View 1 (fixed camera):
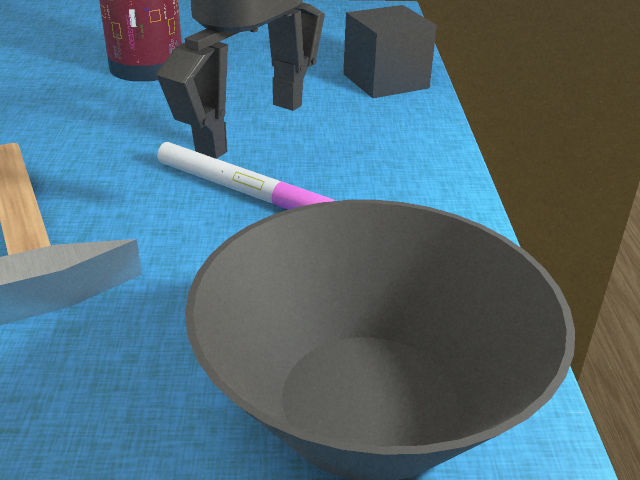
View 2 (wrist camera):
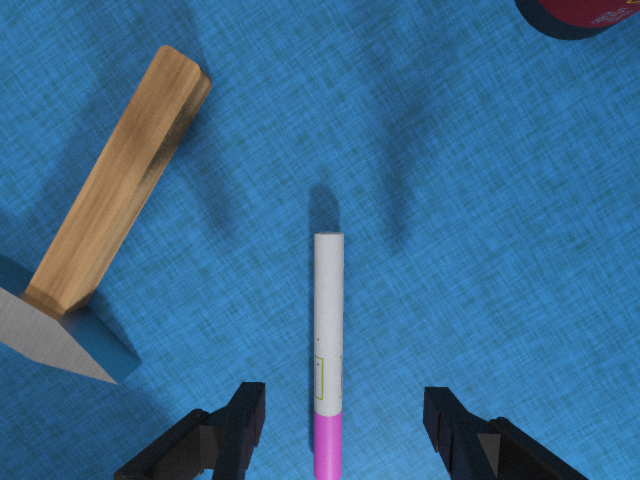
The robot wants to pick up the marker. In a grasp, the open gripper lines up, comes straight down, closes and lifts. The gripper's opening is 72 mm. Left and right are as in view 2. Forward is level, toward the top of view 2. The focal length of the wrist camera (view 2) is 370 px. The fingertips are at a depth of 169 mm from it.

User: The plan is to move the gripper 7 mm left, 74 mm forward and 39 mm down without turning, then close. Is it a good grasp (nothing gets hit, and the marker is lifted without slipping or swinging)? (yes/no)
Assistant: yes

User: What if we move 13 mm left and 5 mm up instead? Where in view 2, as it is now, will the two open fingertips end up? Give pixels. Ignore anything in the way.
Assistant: [234, 406] and [396, 410]

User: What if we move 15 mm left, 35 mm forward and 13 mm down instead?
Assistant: [236, 316] and [386, 319]

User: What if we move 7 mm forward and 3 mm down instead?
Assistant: [266, 383] and [422, 387]

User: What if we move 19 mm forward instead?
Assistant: [264, 360] and [424, 364]

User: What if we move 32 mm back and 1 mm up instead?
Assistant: [266, 467] and [421, 471]

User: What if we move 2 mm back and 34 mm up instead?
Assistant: [250, 454] and [447, 460]
